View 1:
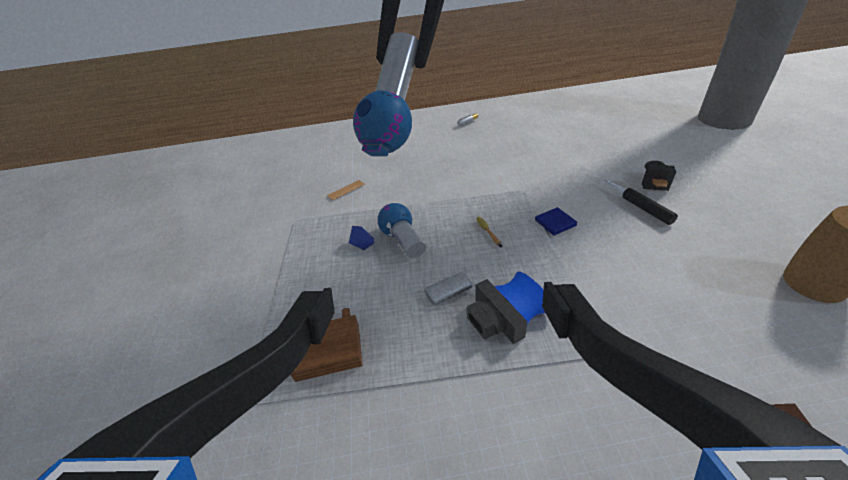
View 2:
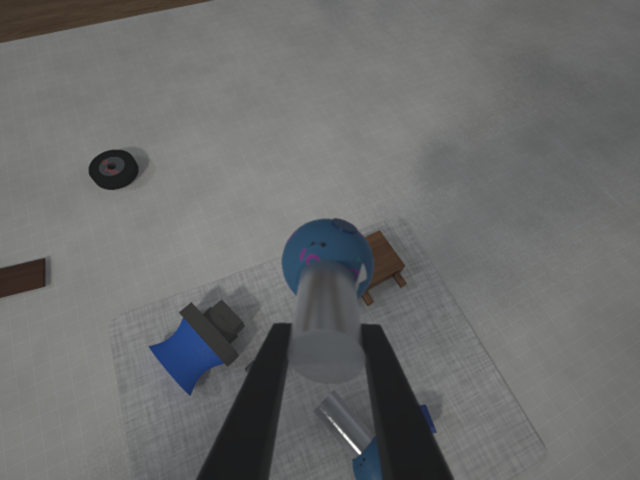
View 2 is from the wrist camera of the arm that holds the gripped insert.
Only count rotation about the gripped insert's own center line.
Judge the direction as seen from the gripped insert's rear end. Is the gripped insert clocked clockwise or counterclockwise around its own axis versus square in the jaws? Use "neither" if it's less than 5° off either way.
Clockwise
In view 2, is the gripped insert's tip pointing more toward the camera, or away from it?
Away
